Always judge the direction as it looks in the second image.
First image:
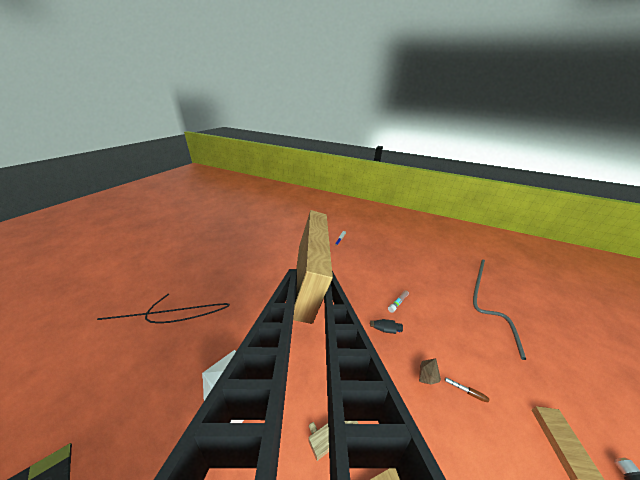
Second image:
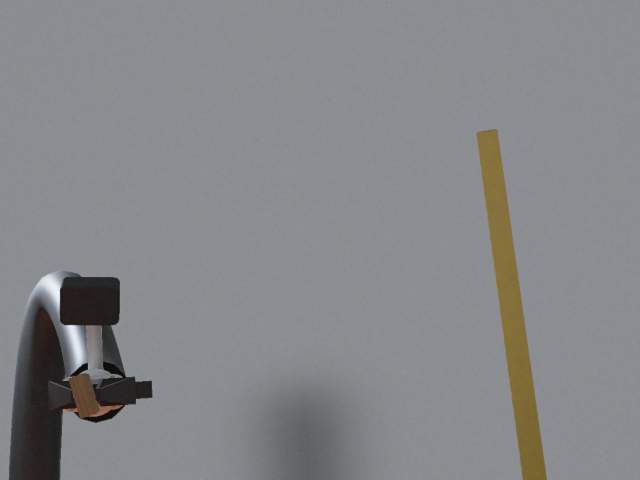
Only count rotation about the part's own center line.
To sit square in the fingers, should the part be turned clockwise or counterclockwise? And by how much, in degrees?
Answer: Clockwise, 15°
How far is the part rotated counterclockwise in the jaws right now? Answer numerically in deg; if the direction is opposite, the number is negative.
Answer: 15
